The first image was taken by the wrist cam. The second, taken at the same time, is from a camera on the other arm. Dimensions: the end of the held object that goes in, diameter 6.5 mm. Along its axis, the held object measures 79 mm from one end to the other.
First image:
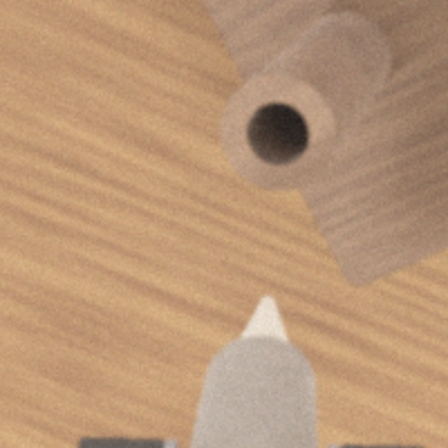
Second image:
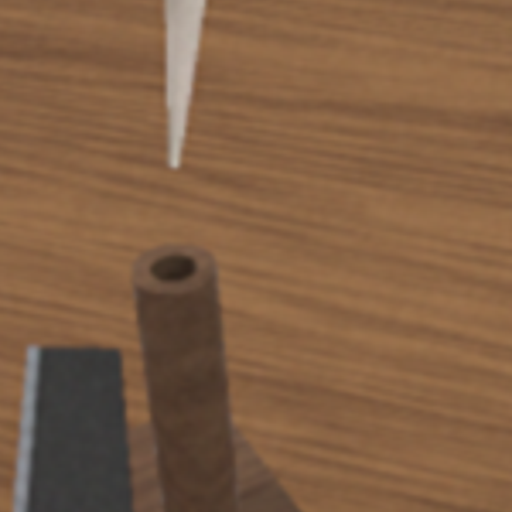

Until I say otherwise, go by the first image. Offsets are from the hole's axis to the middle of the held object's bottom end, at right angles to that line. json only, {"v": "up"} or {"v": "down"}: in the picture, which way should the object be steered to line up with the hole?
{"v": "up"}

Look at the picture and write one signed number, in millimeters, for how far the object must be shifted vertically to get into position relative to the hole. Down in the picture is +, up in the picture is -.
-12.3 mm

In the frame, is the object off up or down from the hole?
down

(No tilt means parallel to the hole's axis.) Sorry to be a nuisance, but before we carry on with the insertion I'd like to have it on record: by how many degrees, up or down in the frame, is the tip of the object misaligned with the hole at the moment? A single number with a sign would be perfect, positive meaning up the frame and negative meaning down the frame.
-4°

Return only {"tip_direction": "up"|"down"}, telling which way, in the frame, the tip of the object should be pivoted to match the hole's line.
{"tip_direction": "up"}

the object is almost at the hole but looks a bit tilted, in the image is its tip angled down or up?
its tip is angled down.

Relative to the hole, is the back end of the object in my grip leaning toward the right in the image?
Yes

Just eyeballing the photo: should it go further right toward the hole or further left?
It should go further left.
